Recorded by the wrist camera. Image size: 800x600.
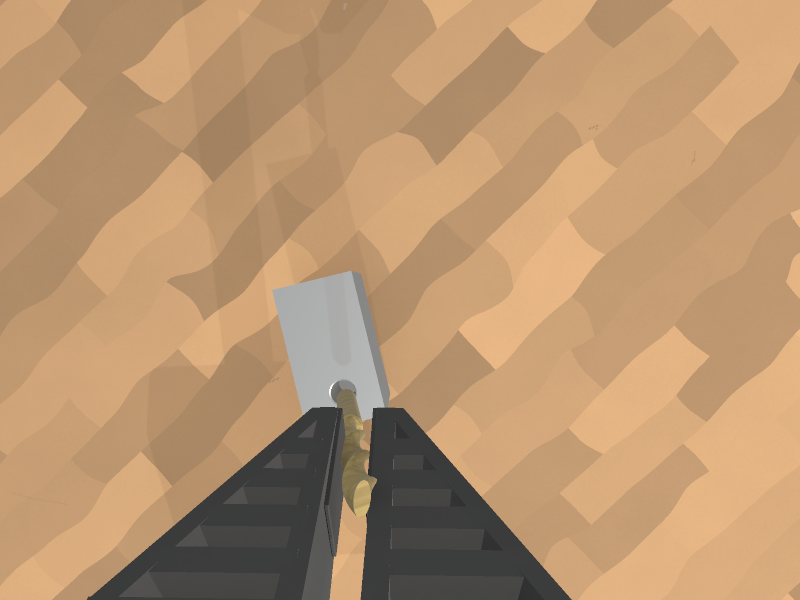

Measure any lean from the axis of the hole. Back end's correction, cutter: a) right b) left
b

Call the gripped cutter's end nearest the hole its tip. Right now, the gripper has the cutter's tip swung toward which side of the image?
Left

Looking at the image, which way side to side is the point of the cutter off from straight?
Left

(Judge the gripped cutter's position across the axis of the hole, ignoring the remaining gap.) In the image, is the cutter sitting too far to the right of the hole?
Yes
